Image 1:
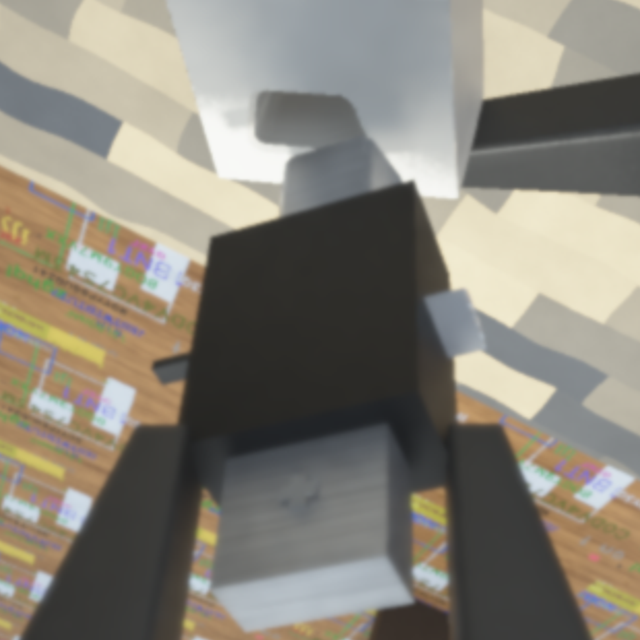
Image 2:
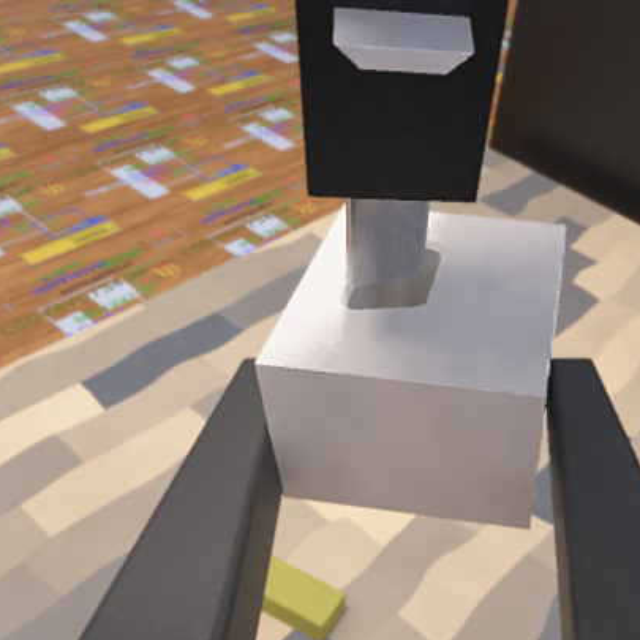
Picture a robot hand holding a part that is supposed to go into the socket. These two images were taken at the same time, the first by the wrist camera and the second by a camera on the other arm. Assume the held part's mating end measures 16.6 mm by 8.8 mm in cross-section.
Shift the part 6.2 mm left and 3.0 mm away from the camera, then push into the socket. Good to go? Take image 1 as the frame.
No. Swing the part's back end 9° left and 12° away from the camera, pivoting on its tip. Roll it 14° clockwise, as seen from its back end. Then make that move, and slide it straight in.
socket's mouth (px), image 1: (306,125)
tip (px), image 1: (337,171)
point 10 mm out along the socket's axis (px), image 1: (288,174)
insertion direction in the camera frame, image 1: [0.22, -0.84, 0.49]
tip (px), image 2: (384,237)
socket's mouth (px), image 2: (397,270)
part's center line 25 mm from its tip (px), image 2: (392,44)
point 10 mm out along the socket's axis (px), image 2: (394,202)
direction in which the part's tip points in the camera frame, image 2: [-0.13, 0.56, 0.82]
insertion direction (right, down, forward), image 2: [-0.02, 0.75, 0.67]
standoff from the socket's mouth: 9.0 mm
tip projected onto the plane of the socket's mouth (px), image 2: (388,299)
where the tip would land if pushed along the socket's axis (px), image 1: (352,126)
